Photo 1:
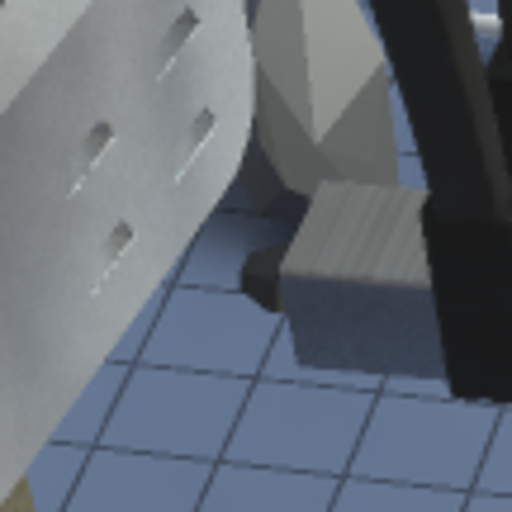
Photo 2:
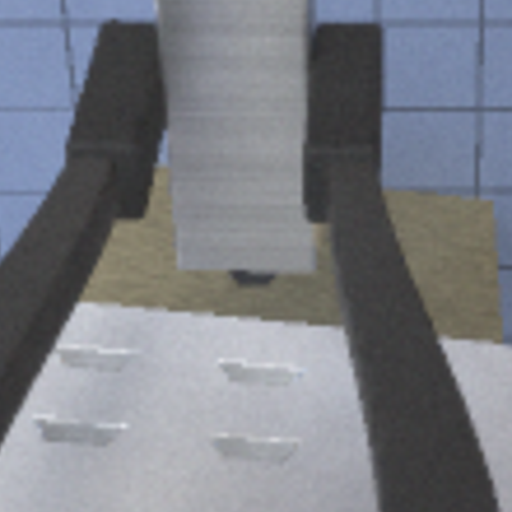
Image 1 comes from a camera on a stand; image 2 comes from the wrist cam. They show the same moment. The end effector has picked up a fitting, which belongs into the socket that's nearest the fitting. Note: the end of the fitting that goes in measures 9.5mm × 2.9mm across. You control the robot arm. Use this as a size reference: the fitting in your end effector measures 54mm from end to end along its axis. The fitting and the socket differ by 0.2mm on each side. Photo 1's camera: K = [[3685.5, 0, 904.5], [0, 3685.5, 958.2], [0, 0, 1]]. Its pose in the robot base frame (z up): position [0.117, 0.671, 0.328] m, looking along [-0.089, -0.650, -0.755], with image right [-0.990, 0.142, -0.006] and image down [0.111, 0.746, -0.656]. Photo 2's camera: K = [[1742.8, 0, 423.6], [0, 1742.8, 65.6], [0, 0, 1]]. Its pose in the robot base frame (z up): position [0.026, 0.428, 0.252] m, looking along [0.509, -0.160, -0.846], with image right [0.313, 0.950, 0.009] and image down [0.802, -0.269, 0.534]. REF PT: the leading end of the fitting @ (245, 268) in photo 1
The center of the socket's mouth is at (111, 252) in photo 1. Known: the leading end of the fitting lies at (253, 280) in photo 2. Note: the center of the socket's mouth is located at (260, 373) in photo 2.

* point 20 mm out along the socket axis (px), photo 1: (294, 290)
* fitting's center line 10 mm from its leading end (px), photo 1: (341, 276)
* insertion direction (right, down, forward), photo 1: [-0.95, -0.23, 0.21]
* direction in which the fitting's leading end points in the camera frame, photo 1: [-0.98, -0.11, 0.16]
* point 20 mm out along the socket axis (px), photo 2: (275, 241)
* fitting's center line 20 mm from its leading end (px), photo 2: (246, 140)
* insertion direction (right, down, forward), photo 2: [-0.14, 0.84, 0.53]
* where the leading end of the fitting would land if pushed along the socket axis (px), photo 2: (243, 371)
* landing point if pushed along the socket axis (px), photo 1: (120, 242)
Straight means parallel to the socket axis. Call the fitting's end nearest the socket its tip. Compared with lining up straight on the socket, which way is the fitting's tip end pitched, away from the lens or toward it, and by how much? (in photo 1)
Toward the lens, 3.6°
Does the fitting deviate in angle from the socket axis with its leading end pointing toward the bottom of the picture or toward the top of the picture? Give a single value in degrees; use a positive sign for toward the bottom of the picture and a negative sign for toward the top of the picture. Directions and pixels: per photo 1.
6.3
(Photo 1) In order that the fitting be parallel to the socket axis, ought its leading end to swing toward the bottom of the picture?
no
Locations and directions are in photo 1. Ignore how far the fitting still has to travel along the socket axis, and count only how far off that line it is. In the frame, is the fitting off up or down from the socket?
up
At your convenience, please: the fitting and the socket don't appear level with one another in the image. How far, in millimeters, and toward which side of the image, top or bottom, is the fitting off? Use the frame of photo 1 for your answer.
Toward the top, 1 mm
